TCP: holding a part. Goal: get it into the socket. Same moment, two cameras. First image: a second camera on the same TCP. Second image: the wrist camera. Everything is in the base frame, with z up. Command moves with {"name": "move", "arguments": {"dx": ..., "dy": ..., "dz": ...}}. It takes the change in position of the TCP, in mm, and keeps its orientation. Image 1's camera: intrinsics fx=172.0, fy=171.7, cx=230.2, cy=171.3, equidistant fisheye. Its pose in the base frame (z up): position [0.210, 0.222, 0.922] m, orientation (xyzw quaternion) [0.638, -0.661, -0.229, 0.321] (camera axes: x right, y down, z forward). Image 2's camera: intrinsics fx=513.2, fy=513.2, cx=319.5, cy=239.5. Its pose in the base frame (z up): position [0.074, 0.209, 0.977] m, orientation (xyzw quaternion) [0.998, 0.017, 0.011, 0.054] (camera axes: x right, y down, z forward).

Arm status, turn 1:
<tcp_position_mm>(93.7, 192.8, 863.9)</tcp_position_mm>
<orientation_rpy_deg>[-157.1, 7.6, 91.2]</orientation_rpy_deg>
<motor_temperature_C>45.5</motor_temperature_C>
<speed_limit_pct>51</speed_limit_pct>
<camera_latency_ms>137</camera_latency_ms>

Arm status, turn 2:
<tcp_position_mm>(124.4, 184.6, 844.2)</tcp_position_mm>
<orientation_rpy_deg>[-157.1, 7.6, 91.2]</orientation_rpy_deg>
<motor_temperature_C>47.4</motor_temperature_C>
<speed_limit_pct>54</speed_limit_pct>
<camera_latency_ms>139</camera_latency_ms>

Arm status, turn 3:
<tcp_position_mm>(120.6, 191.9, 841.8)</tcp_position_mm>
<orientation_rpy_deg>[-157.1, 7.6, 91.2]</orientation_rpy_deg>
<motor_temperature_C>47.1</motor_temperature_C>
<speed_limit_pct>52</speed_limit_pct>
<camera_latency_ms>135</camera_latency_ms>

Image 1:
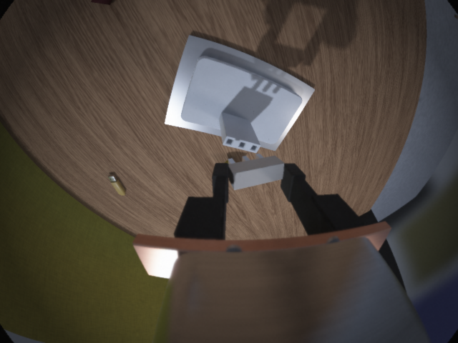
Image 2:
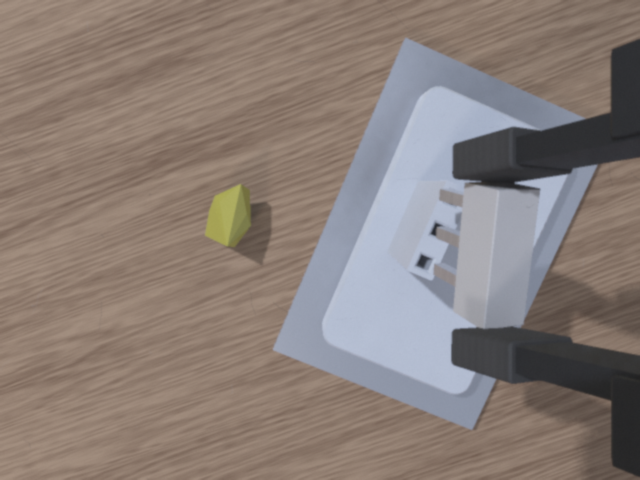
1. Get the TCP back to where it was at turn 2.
{"name": "move", "arguments": {"dx": 3.8, "dy": -7.3, "dz": 2.4}}

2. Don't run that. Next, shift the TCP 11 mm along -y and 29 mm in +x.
{"name": "move", "arguments": {"dx": 29.0, "dy": -11.0, "dz": 0.0}}

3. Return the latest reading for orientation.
[-157.1, 7.6, 91.2]
